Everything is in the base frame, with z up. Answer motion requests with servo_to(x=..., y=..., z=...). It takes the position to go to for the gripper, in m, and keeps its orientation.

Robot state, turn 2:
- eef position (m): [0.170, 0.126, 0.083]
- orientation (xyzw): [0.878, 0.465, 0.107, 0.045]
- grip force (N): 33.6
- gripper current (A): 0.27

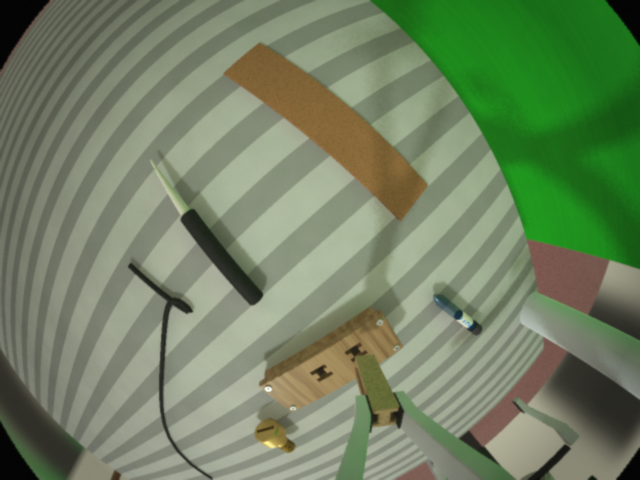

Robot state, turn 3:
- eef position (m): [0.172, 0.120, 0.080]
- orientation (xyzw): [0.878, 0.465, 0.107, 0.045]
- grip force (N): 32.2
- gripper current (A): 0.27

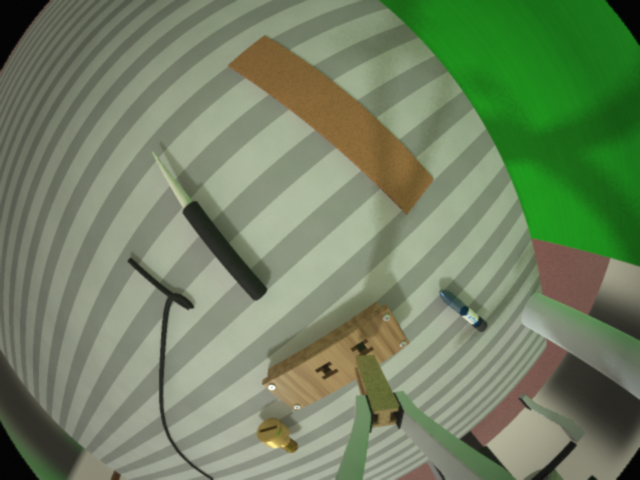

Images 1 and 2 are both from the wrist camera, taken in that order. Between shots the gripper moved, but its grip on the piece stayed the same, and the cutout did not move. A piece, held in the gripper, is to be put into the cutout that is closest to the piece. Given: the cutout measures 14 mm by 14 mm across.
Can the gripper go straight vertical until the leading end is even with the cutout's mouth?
servo_to(x=0.172, y=0.120, z=0.066)
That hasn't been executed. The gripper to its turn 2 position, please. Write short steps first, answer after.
Now at [0.172, 0.120, 0.080]
Move by [-0.002, 0.006, 0.003]
x: 0.172 - 0.002 = 0.170
y: 0.120 + 0.006 = 0.126
z: 0.080 + 0.003 = 0.083
Answer: servo_to(x=0.170, y=0.126, z=0.083)
